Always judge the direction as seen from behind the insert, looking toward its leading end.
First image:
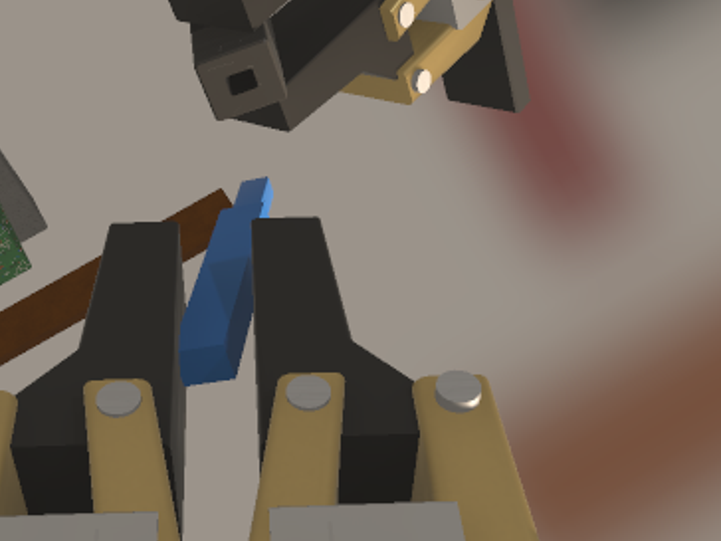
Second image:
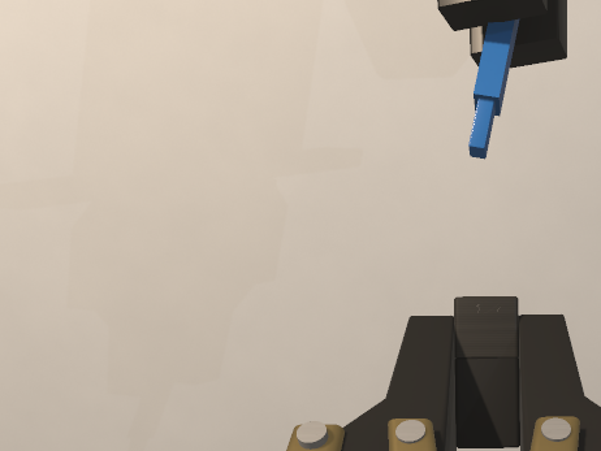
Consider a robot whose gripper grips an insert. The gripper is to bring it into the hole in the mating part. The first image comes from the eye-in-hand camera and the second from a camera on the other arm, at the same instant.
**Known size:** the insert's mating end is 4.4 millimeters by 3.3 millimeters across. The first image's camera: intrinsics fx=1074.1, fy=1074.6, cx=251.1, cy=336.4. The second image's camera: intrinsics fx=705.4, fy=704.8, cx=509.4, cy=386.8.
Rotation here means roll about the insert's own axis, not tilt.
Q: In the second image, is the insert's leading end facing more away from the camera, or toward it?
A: Toward
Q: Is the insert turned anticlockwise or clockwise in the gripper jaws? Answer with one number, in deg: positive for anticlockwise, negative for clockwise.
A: +15
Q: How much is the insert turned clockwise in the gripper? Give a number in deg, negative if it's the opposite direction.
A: -15
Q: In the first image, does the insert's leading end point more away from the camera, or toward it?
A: Away
